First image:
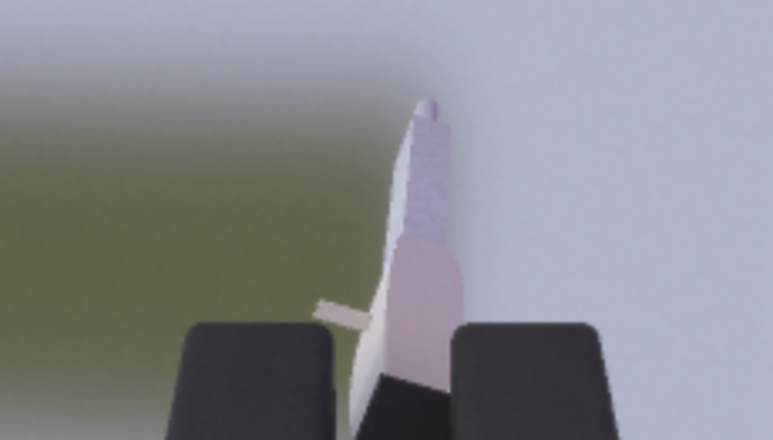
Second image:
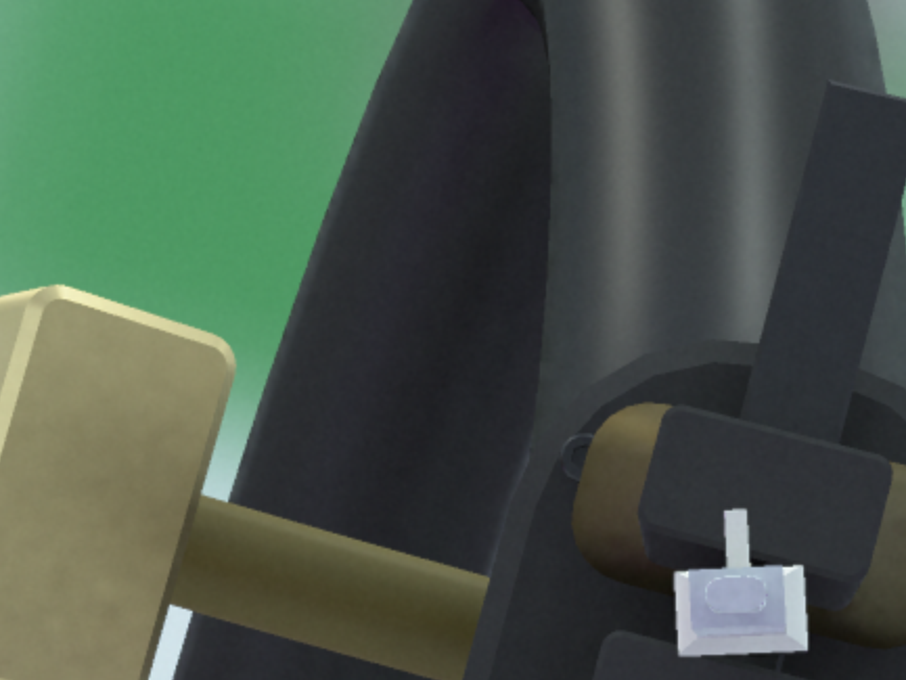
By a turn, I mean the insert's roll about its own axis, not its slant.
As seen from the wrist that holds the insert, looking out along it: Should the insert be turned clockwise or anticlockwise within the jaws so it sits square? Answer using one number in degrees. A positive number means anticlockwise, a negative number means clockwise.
18
